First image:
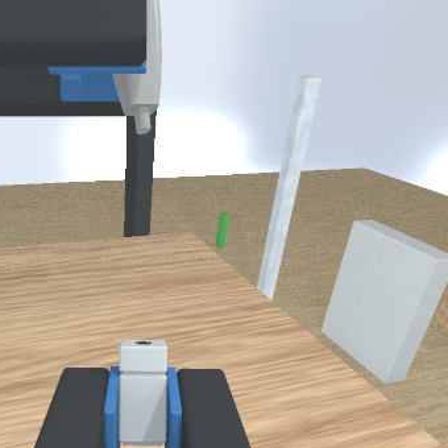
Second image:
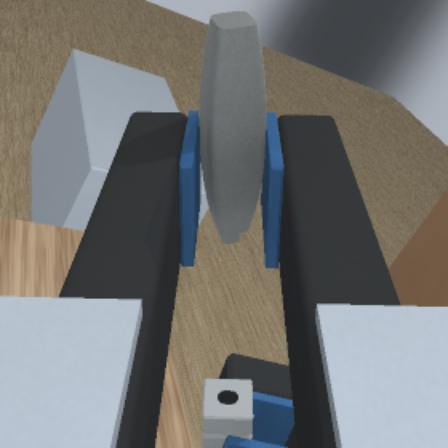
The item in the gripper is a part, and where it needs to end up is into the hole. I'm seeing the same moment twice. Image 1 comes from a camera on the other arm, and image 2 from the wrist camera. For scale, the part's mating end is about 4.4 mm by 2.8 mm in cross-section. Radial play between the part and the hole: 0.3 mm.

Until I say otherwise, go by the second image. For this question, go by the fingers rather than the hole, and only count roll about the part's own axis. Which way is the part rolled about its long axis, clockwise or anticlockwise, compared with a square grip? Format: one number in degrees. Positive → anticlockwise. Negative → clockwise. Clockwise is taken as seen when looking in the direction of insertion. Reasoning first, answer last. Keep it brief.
Across its tip, its midline runs from (221, 241) to (239, 236)
Square in the fingers, that would run from (220, 238) to (240, 239)
So it's rolled about 21° anticlockwise
Final answer: 21
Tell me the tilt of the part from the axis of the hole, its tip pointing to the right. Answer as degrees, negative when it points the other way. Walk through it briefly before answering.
Tip at (230, 239)
50 mm back along its center line: (233, 32)
If it were straight, that would be at (234, 21)
The difference has a component of 1.4 px to the left
At about 5.47 px/mm, that's 1.4 / 5.47 = 0.3 mm
Its rear end leans asin(0.3 / 50) = 0° that way
Final answer: 0
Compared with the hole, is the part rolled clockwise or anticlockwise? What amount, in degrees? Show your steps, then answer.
Across its tip, its midline runs from (221, 241) to (239, 236)
Matched to the hole, that would run from (220, 238) to (240, 239)
So it's rolled about 21° anticlockwise
Final answer: 21° anticlockwise
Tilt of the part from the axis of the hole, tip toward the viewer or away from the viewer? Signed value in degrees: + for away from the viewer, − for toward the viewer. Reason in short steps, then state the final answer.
Tip at (230, 239)
50 mm back along its center line: (233, 32)
If it were straight, that would be at (234, 21)
The difference has a component of 9.8 px toward the viewer
At about 1.64 px/mm, that's 9.8 / 1.64 = 6.0 mm
Its rear end leans asin(6.0 / 50) = 7° that way, so its tip points away from the viewer
Final answer: 7
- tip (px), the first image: (143, 131)
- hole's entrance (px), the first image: (143, 342)
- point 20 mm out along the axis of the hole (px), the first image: (144, 259)
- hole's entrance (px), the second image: (227, 397)
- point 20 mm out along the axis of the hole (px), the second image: (229, 338)
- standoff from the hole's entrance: 49.7 mm
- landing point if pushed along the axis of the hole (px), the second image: (227, 398)
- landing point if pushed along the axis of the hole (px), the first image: (141, 342)
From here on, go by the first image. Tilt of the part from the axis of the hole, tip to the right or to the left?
right
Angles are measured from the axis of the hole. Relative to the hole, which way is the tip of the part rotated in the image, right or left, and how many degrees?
Right, 7 degrees
